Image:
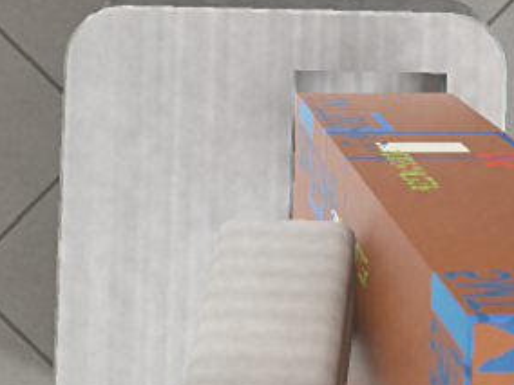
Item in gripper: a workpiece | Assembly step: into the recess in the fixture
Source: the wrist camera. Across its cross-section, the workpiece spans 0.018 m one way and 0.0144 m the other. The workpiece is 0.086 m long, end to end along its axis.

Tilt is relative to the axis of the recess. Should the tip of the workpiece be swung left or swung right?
It should be swung right.
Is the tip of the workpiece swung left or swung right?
It's swung left.
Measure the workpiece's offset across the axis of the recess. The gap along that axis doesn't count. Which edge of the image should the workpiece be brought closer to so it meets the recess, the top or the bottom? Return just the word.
bottom
